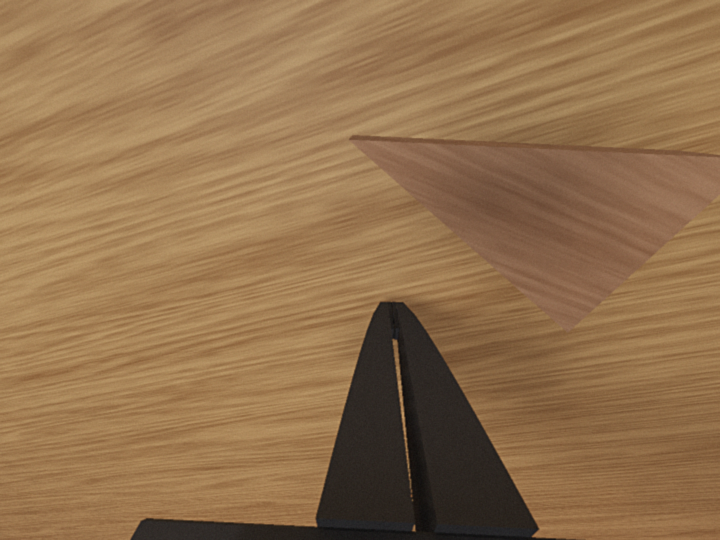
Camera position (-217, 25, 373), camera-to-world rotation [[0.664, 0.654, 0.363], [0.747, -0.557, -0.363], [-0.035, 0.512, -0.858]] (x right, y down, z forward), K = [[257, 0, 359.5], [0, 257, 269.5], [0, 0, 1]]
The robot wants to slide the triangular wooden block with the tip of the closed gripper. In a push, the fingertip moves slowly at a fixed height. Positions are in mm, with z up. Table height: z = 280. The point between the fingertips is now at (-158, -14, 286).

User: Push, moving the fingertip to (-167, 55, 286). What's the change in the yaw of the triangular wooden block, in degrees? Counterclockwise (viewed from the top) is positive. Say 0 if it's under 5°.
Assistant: -23

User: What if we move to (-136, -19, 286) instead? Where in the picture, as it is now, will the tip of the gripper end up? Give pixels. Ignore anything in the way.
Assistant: (412, 339)

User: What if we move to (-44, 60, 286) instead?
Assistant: (656, 370)

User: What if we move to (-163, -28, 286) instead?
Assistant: (359, 315)

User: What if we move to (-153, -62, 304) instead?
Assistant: (315, 393)
